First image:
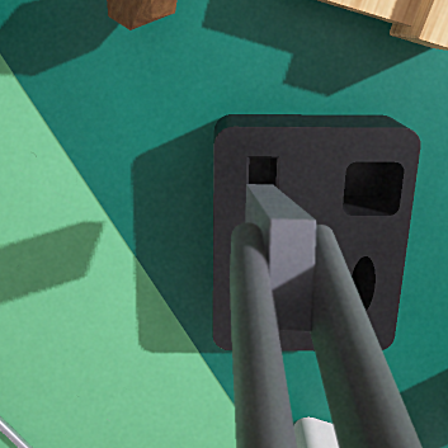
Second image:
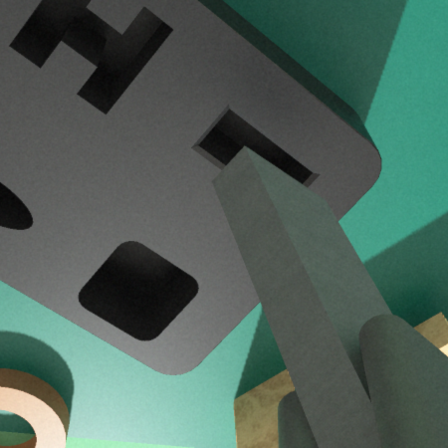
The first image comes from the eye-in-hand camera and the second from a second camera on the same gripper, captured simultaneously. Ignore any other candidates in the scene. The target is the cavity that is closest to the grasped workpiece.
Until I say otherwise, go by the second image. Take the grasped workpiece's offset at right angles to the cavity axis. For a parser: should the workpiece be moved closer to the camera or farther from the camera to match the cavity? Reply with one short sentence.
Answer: It should be moved farther from the camera.

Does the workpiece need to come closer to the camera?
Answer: No.

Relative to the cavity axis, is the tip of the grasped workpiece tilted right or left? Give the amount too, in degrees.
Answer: Left, 9°

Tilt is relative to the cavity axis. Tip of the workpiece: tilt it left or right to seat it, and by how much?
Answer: Right by 9°

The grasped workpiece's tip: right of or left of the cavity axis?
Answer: Right

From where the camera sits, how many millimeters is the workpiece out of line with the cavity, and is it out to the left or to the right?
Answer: 1.8 mm, to the right

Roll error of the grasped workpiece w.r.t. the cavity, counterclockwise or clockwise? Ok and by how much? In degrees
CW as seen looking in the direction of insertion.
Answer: Clockwise, 1°

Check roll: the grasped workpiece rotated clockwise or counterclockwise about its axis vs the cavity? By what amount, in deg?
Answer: Clockwise, 1°

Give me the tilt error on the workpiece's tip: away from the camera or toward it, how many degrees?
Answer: Toward the camera, 12°

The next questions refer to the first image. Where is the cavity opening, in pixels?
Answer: [262, 188]

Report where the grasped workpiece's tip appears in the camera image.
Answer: [258, 217]

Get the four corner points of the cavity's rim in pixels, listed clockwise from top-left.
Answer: [249, 158], [277, 159], [274, 217], [247, 217]

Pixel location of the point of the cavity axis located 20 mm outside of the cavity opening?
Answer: [266, 205]

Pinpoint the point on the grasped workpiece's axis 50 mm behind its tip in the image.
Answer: [274, 246]

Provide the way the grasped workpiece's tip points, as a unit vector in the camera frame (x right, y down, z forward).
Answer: [0.00, -0.02, 1.00]

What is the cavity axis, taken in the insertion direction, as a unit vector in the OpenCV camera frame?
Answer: [0.00, -0.28, 0.96]

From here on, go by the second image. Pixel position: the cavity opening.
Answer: [256, 161]

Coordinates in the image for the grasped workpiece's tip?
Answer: [270, 190]

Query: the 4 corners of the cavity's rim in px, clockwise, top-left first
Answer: [229, 110], [313, 174], [282, 208], [198, 147]

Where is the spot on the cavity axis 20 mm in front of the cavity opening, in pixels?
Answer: [263, 194]

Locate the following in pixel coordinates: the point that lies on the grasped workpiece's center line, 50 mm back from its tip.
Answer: [348, 347]

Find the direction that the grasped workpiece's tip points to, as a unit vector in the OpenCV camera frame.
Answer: [-0.28, -0.59, 0.76]

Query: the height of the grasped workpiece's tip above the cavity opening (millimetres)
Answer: 27.0 mm

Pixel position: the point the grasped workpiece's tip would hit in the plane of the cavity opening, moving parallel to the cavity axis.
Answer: [260, 145]

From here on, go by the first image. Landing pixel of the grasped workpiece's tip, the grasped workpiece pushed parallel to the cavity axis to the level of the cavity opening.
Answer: [253, 192]

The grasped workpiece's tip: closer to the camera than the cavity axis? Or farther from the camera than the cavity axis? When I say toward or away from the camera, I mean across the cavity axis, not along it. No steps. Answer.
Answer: Farther

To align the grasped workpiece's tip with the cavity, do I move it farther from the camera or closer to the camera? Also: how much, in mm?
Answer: Closer, 1.1 mm
